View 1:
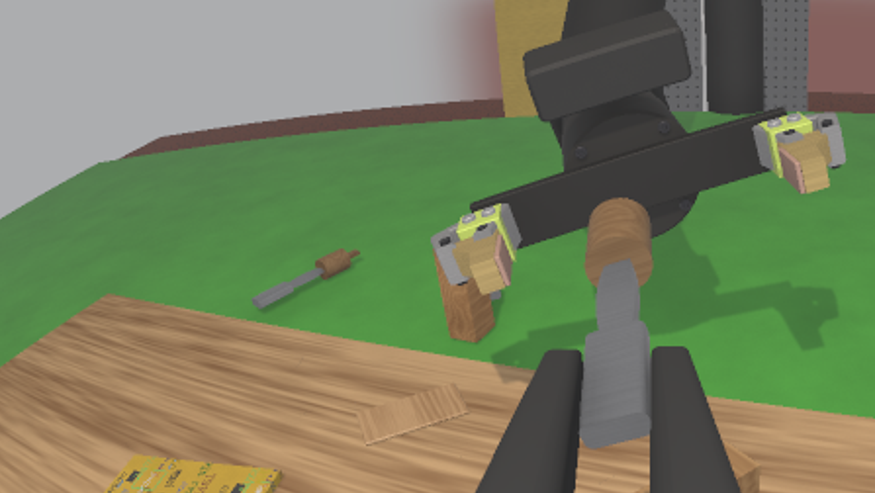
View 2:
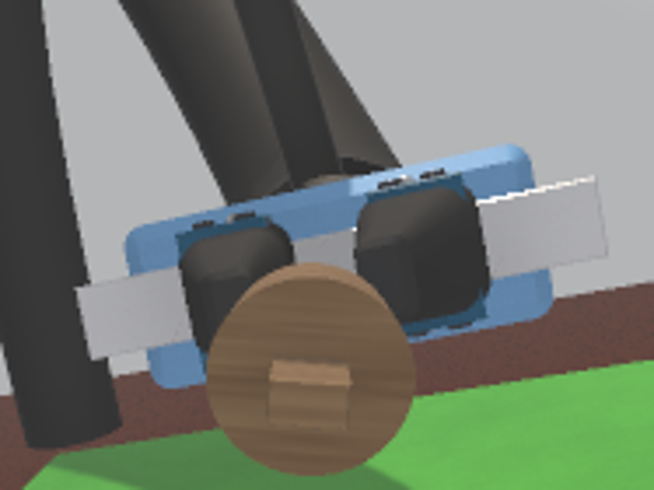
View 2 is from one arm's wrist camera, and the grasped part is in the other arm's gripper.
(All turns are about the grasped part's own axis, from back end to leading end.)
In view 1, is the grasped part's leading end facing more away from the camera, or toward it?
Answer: Away

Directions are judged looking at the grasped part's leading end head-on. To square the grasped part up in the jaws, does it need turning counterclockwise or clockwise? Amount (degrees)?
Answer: Counterclockwise, 15 deg

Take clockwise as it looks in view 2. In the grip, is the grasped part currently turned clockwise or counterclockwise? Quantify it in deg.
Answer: Clockwise, 15 deg

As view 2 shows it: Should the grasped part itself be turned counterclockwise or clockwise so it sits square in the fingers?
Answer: Counterclockwise

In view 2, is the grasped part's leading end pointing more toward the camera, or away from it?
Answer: Toward

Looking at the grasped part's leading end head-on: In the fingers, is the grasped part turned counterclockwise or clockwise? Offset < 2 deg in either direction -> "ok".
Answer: Clockwise
